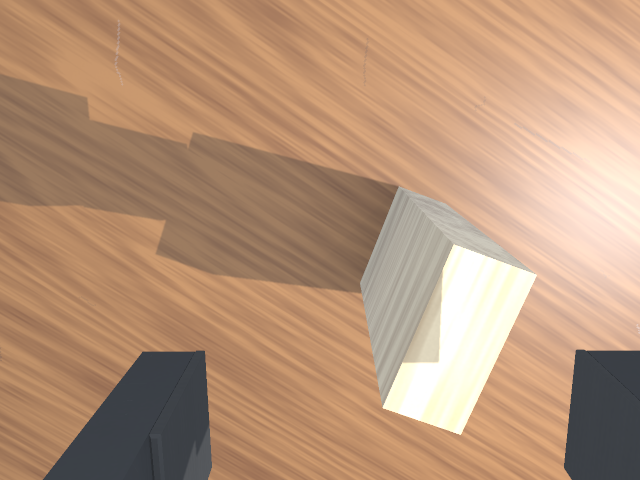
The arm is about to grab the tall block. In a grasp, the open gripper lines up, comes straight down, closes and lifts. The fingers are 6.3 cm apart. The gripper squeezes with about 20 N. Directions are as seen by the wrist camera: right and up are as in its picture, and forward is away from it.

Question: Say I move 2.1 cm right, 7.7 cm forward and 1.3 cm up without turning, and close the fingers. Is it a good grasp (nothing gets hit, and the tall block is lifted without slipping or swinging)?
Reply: Yes

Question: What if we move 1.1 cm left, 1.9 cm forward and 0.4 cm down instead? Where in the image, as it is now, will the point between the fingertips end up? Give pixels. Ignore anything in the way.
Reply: [322, 401]

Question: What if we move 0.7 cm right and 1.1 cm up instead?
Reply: [430, 348]

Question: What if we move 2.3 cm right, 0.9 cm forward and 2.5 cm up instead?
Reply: [501, 264]

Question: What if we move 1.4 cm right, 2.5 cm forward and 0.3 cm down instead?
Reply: [437, 388]
